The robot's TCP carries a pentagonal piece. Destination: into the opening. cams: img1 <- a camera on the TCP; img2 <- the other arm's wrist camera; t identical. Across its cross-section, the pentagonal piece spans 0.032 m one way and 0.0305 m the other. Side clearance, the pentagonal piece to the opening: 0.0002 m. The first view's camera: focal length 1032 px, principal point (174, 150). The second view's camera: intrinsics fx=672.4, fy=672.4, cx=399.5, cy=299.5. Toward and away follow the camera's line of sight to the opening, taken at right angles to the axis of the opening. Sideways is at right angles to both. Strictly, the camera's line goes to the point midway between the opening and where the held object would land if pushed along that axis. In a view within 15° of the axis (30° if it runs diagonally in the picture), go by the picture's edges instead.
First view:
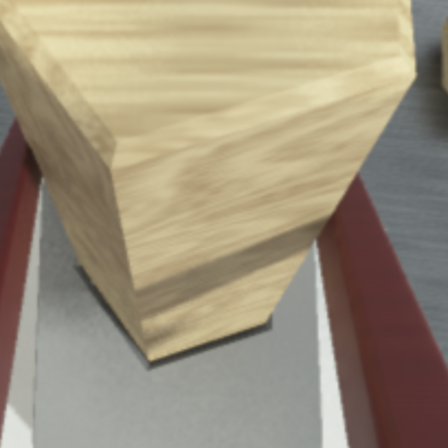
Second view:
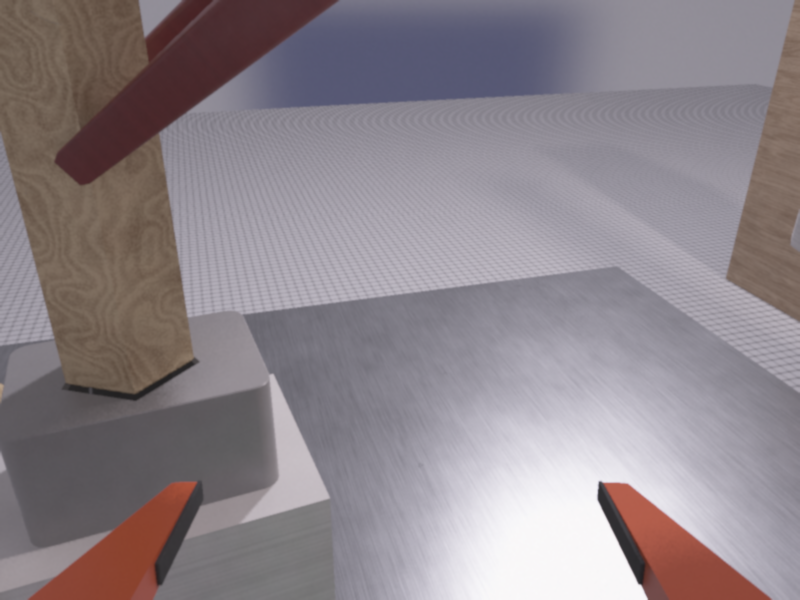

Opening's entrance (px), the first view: (181, 264)
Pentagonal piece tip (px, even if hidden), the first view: (181, 264)
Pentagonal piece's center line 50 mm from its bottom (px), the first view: (184, 183)
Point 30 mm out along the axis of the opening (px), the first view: (183, 222)
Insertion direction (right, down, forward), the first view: [0.00, 0.30, 0.95]
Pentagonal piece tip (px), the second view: (131, 364)
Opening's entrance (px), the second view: (131, 364)
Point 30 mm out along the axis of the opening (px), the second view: (110, 263)
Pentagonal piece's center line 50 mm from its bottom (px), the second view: (95, 186)
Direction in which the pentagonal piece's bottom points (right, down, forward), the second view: [-0.01, 0.89, 0.45]
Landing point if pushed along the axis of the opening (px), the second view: (131, 364)
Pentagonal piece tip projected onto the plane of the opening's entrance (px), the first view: (181, 264)

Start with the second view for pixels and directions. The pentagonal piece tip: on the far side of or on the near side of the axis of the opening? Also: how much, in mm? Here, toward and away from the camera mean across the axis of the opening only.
0.0 mm

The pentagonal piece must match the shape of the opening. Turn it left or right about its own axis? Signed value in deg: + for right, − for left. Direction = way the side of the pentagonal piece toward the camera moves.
0.0
